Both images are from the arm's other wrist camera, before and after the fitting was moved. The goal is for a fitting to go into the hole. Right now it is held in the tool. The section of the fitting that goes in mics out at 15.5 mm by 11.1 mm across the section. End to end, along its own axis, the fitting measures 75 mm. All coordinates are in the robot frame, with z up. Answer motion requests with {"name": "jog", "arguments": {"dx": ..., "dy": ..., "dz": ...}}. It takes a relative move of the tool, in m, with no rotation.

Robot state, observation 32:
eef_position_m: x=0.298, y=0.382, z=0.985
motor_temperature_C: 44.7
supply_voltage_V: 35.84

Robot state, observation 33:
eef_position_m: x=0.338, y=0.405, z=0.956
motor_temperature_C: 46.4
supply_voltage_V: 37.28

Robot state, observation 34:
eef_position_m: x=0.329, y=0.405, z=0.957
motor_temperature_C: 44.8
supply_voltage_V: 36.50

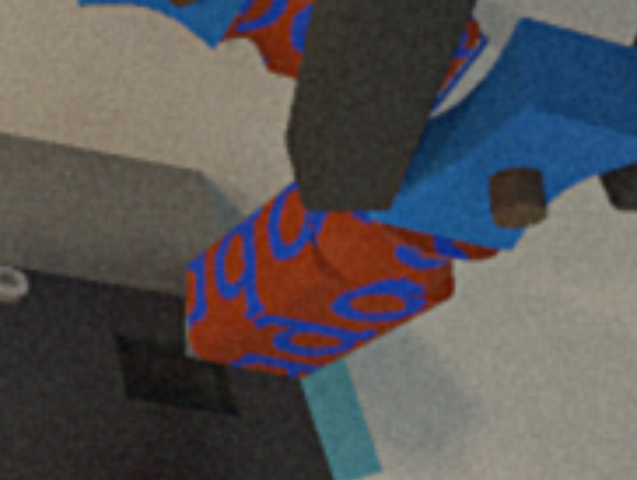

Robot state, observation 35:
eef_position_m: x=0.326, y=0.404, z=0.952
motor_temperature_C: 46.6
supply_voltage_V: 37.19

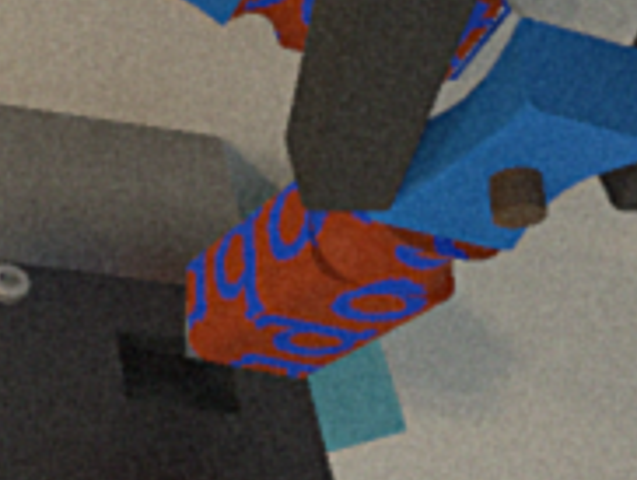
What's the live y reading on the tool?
0.404 m

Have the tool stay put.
{"name": "jog", "arguments": {"dx": 0.000, "dy": 0.000, "dz": 0.000}}
